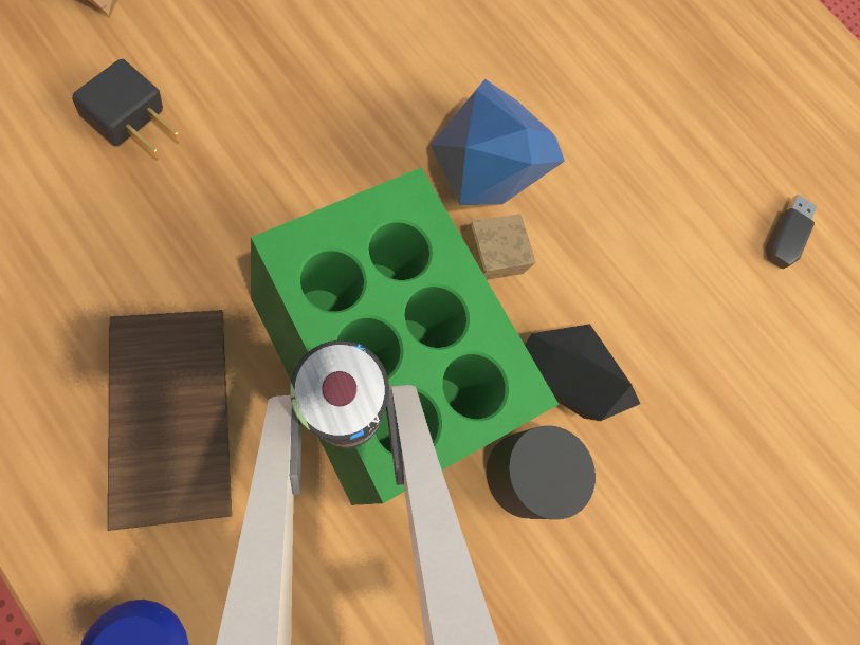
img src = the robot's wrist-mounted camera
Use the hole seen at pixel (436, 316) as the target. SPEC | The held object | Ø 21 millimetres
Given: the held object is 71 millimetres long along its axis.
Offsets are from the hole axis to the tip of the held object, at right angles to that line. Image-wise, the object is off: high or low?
Low
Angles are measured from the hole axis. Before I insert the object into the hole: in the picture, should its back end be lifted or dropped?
Lifted
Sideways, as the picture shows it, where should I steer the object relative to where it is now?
Further right
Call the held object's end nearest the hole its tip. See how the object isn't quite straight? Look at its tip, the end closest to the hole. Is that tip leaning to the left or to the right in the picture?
Right
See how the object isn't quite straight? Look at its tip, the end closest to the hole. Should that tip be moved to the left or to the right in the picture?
Left
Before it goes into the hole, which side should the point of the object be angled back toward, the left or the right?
It should be angled back toward the left.
